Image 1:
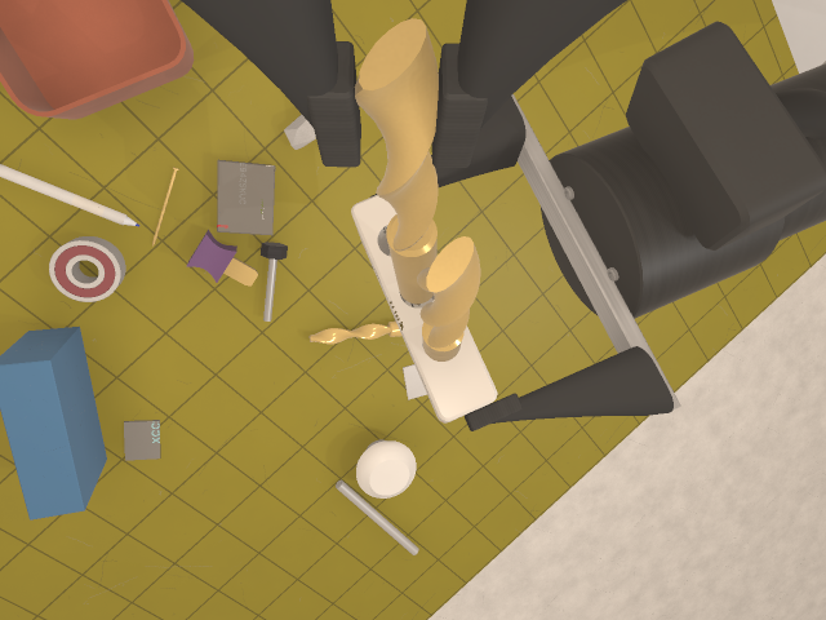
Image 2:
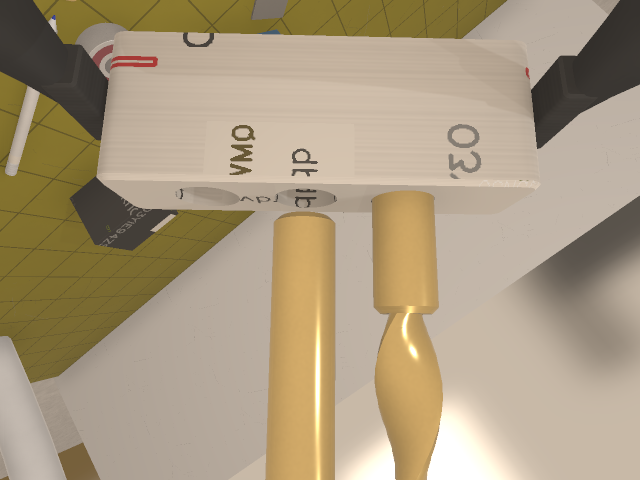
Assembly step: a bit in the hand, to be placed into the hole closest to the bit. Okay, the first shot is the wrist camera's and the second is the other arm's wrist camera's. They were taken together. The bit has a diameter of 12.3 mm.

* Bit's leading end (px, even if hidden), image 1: (417, 286)
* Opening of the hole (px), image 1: (418, 290)
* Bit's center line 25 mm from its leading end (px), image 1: (415, 263)
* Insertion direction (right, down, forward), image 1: [0.03, 0.22, 0.97]
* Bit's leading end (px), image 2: (304, 218)
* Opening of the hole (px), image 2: (305, 198)
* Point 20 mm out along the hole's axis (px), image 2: (303, 298)
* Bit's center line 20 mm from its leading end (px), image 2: (303, 320)
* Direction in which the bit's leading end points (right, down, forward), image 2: [0.01, -0.98, 0.20]
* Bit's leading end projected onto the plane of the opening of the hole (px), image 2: (305, 198)
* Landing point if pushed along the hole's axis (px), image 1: (417, 289)
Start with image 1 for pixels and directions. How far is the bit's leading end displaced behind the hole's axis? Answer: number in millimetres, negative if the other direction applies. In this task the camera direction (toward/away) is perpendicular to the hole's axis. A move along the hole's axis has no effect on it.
0.1
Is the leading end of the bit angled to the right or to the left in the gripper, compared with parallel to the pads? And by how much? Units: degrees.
4 degrees right
